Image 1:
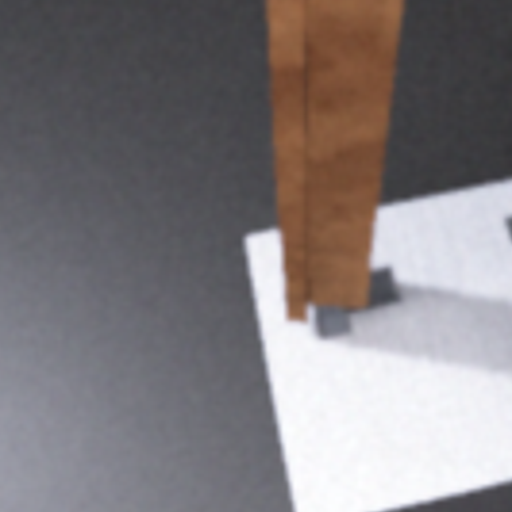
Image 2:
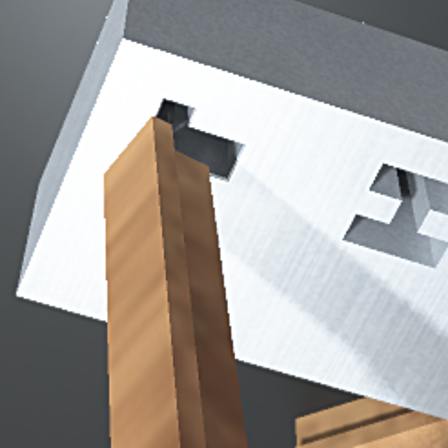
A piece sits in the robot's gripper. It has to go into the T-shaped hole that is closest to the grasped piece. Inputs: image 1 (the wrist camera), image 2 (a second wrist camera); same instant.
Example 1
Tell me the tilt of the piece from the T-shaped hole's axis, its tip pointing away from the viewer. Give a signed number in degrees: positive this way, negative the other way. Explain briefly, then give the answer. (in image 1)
If it were straight, the piece would be seen about 27° from end-on
It's seen about 28° from end-on
Its rear end leans 28 - 27 = 1° away from the viewer, so its tip points toward the viewer
Answer: -1
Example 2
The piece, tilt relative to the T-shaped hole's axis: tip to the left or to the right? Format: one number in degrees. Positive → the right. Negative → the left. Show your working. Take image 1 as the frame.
Tip at (328, 290)
30 mm back along its center line: (332, 144)
If it were straight, that would be at (296, 153)
The difference has a component of 37.5 px to the right
At about 10.53 px/mm, that's 37.5 / 10.53 = 3.6 mm
Its rear end leans asin(3.6 / 30) = 7° that way, so its tip points to the left
Answer: -7
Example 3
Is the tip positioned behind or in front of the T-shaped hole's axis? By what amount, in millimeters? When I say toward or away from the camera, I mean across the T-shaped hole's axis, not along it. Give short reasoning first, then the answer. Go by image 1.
Image 1: tip at (328, 290), T-shaped hole at (354, 291)
Image 2: tip at (162, 162), T-shaped hole at (192, 149)
Let g be the gap along the axis, d the offset away from image 1's camera, and s the offset to the right in image 1
s ≈ -3.2 mm
In image 1 it looks 0.8 mm out along the axis: 0.44 g + 0.9 d + 0.03 s = 0.8
In image 2 it looks 1.5 mm out along the axis: 0.63 g - 0.73 d + 0.26 s = 1.5
Solving: g = 3.1 mm, d = -0.5 mm
Answer: in front, 0.5 mm
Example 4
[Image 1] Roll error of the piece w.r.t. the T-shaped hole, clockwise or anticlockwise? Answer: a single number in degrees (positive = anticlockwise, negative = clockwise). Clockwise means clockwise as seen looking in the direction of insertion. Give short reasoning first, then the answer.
Across its tip, its midline runs from (289, 287) to (367, 293)
Matched to the T-shaped hole, that would run from (289, 296) to (366, 284)
So it's rolled about 15° clockwise
Answer: -15
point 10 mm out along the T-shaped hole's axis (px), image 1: (348, 255)
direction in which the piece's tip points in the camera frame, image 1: [-0.09, 0.45, 0.89]
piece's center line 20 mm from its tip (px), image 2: (175, 303)
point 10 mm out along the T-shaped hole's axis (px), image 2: (189, 210)
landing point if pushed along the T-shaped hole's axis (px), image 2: (164, 144)
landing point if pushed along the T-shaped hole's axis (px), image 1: (330, 300)
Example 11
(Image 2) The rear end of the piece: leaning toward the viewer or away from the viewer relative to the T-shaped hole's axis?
away
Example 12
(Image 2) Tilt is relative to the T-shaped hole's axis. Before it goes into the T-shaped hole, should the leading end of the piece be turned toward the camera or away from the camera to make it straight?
away
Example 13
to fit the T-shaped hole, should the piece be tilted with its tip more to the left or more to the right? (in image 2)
right
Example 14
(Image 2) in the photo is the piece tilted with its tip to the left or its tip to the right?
left
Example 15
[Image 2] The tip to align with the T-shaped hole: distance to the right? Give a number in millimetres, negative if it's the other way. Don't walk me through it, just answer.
3.3
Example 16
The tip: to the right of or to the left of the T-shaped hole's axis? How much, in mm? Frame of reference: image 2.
left, 3.3 mm
